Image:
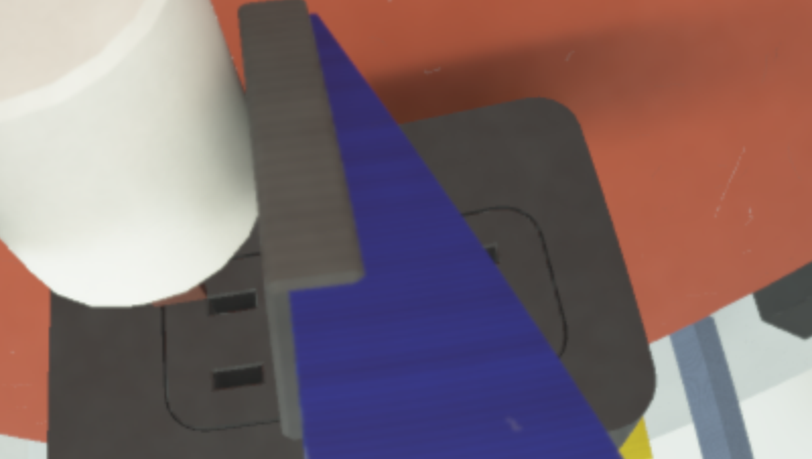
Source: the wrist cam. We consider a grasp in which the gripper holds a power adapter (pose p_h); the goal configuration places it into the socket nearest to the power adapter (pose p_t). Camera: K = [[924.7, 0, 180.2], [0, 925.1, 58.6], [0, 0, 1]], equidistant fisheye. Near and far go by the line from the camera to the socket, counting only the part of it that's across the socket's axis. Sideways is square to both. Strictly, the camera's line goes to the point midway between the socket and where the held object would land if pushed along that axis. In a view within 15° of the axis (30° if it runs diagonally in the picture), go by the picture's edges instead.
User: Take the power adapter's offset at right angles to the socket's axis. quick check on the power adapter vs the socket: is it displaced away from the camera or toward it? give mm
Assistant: toward the camera, 3.3 mm
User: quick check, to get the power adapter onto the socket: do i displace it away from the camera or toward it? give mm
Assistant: away from the camera, 3.3 mm
